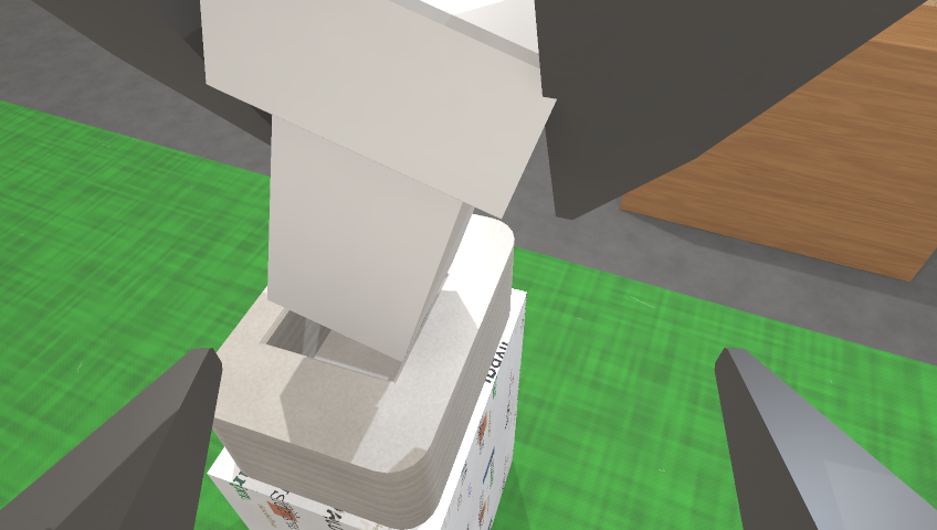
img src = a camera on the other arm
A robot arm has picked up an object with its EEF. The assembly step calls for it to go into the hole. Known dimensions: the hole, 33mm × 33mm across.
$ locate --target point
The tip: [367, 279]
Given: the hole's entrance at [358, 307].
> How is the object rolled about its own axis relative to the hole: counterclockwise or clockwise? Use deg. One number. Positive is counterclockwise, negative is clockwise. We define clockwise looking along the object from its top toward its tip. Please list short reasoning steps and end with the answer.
Across its tip, its midline runs from [304, 250] to [429, 308]
Matched to the hole, that would run from [304, 250] to [429, 308]
So it's rolled about 0°
So: 0

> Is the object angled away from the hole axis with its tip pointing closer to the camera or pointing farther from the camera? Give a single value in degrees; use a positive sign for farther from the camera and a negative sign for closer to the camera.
+9

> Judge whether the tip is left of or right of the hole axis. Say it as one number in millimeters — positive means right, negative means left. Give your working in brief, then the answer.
Tip at [367, 279], hole at [358, 307]
Gap along the axis ≈ 10.3 mm
Pushed straight in, it lands at [372, 307]
Its miss has a component of 13.7 px right
Scale that way ≈ 4.12 px/mm
Offset = 13.7 / 4.12 = 3.3 mm
So: +3.3

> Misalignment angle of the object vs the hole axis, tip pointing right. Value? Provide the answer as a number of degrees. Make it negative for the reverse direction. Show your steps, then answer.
Tip at [367, 279]
50 mm back along its center line: [407, 107]
If it were straight, that would be at [327, 86]
The difference has a component of 72.3 px right
At about 5.81 px/mm, that's 72.3 / 5.81 = 12.4 mm
Its top leans asin(12.4 / 50) = 14° that way, so its tip points left
So: -14

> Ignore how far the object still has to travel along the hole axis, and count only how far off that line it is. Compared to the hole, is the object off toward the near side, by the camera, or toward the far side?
Toward the near side, 1.1 mm.

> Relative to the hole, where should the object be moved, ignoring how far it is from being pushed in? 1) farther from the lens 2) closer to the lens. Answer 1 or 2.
1

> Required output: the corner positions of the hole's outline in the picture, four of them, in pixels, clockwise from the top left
[330, 247], [444, 275], [392, 379], [264, 341]

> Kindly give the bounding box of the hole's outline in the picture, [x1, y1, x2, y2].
[264, 247, 444, 379]

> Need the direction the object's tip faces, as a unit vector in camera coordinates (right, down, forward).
[-0.27, 0.61, 0.75]
